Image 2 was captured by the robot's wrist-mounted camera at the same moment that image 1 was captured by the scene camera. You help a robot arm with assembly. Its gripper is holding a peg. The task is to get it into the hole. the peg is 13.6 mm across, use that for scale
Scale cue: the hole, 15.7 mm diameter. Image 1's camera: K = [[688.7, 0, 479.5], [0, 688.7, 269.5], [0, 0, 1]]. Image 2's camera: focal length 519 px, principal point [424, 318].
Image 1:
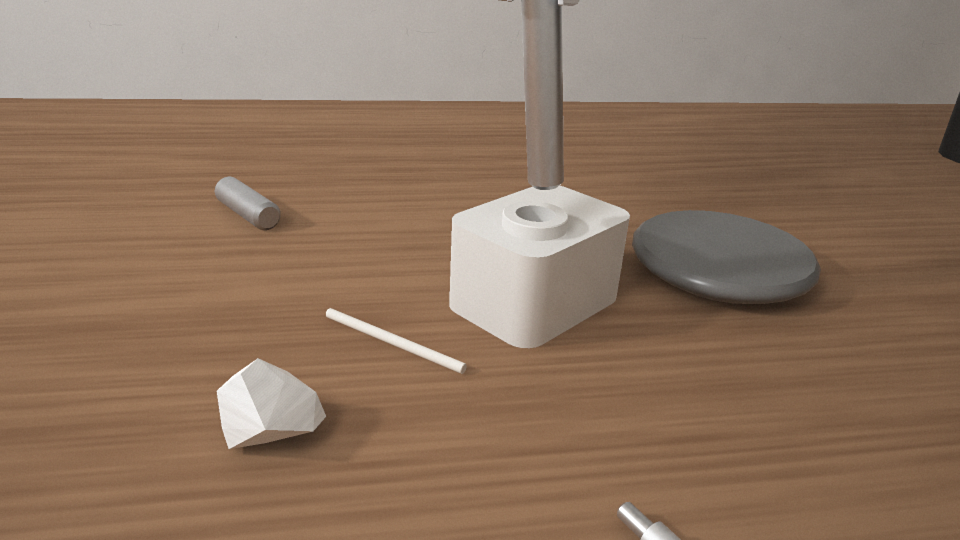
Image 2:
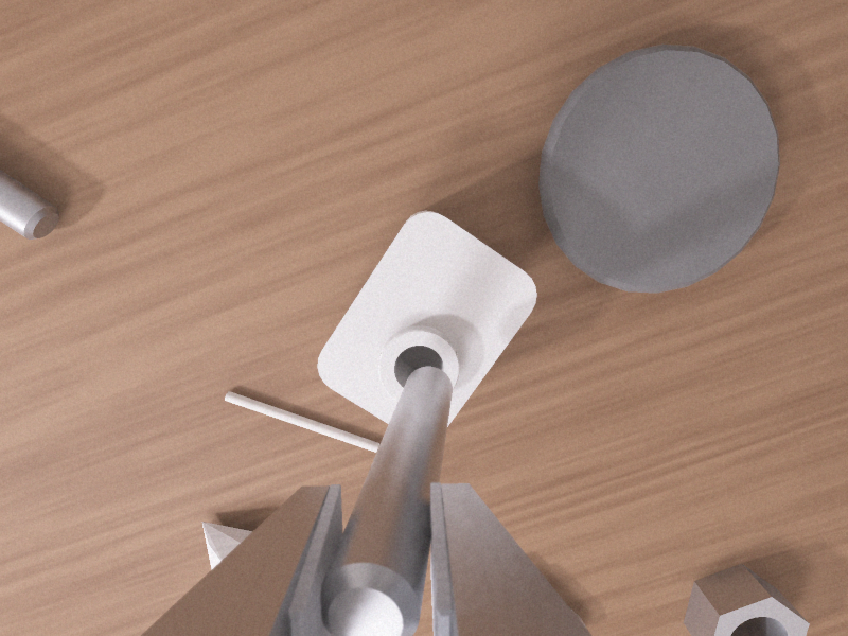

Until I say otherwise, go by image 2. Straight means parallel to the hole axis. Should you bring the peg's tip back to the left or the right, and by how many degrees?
The left, 6.8°

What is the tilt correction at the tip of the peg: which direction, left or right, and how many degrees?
Left, 6.8°

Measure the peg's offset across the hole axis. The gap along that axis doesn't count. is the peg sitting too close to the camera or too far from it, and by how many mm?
too far from the camera, 1.3 mm

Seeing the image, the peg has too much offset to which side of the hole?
The right

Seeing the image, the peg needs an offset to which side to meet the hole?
The left
